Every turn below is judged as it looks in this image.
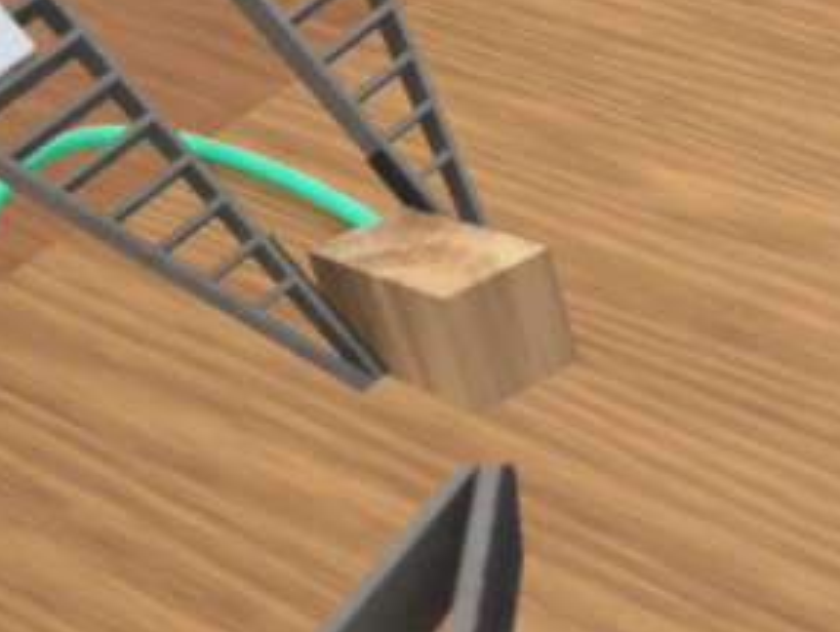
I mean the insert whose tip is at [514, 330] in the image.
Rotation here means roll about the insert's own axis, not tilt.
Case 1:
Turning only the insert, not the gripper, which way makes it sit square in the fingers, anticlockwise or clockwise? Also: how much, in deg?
14 degrees anticlockwise

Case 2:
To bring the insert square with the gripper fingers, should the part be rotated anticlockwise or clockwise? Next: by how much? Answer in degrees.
14 degrees anticlockwise
